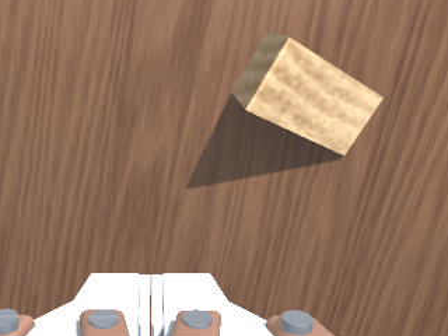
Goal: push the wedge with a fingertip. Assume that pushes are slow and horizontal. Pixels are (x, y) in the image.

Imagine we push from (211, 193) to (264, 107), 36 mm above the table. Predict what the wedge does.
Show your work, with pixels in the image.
In the image, it goes mostly up.
The center of mass is at (297, 90). Projected to the push's height, it's at (307, 96).
The push's line passes left of the center of mass.
Pushing up, left of the center of mass, turns it clockwise.
Answer: It slides, and turns clockwise by about 10° (seen from above).
